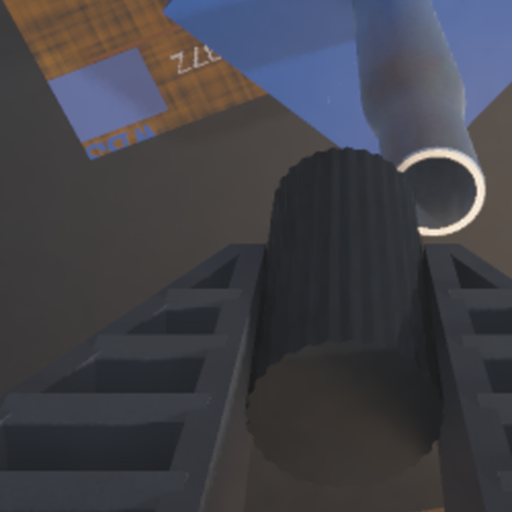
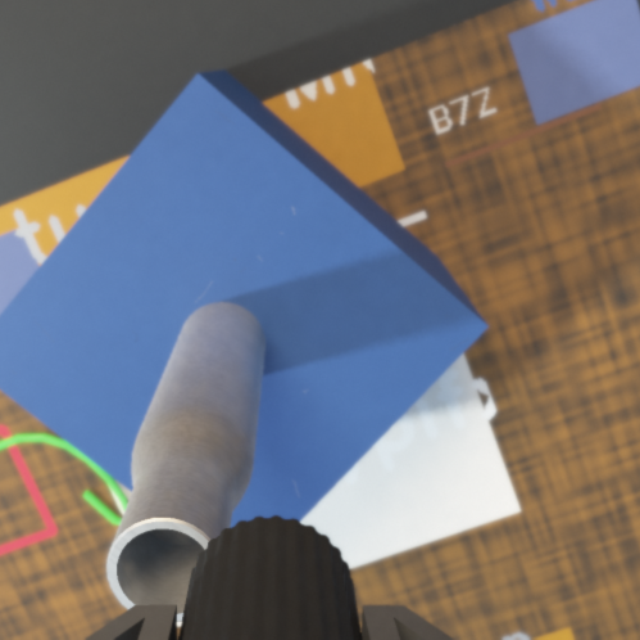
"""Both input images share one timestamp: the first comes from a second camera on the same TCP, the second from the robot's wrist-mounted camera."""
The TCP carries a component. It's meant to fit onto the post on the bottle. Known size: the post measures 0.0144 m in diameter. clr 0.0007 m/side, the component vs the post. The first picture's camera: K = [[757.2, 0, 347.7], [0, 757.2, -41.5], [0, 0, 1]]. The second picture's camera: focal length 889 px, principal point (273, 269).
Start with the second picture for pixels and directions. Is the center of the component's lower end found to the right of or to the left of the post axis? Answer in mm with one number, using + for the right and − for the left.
+13.0

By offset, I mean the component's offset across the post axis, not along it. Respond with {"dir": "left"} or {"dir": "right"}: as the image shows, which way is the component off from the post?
{"dir": "right"}

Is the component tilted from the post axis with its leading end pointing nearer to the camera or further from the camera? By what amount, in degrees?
Further, 4.1°
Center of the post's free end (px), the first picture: (435, 193)
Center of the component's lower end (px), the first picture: (344, 207)
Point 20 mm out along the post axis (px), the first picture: (459, 290)
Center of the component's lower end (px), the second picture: (271, 593)
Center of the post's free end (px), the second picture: (164, 572)
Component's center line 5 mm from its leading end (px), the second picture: (270, 616)
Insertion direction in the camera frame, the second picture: [0.02, -0.23, 0.97]
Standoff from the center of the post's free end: 3.7 mm
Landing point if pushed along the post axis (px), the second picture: (272, 576)
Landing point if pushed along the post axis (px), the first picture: (343, 192)

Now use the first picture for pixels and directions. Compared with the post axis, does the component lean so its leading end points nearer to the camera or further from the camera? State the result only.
Nearer
